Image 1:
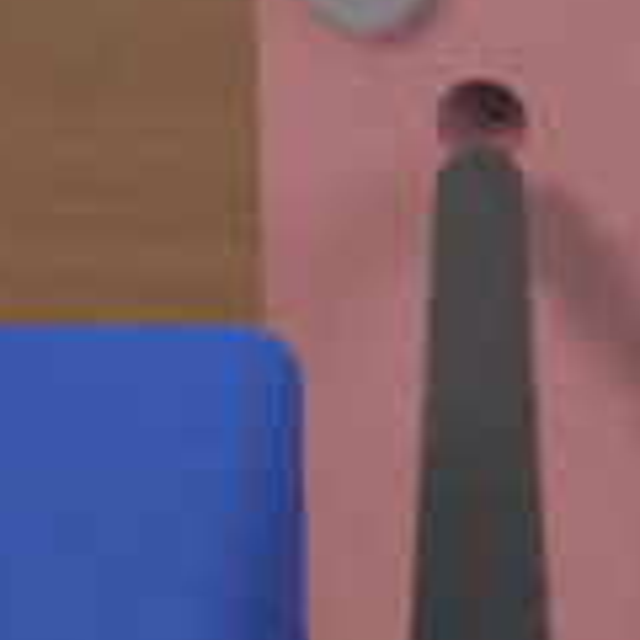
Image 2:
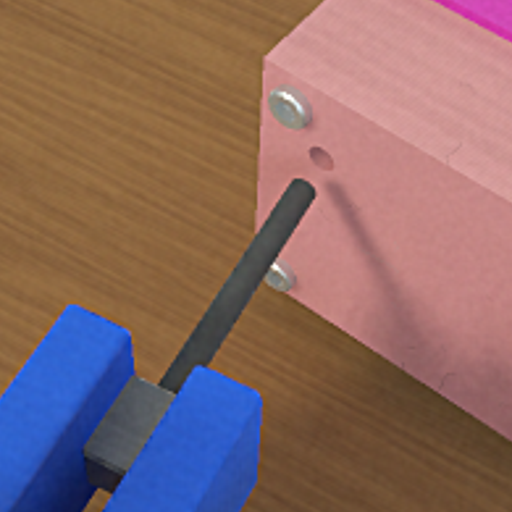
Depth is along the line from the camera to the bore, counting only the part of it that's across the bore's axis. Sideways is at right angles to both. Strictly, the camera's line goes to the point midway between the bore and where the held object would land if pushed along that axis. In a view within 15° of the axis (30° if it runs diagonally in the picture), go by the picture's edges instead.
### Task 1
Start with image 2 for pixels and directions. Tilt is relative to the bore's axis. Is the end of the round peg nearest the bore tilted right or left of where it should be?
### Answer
left
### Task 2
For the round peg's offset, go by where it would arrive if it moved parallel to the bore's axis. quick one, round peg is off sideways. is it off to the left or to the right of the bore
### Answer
to the right
